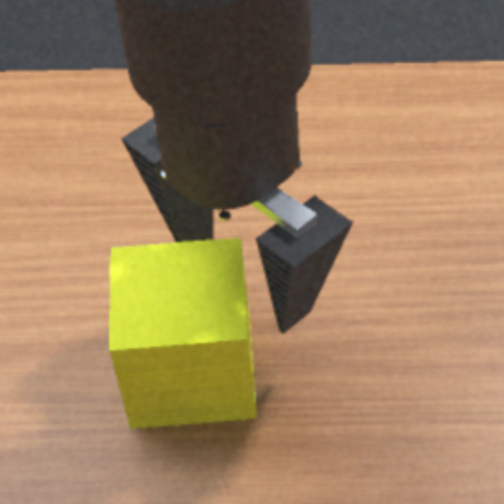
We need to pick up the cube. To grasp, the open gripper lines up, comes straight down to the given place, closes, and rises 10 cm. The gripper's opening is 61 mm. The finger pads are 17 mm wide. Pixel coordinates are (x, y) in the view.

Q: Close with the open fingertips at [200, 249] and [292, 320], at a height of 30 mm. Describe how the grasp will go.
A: It slips out as the fingers close.
